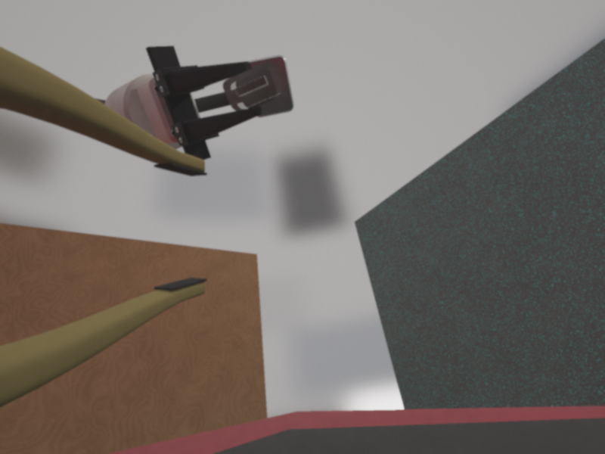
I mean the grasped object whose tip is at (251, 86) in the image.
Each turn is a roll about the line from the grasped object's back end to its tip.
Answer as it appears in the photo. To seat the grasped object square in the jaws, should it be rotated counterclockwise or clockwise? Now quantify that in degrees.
10 deg clockwise
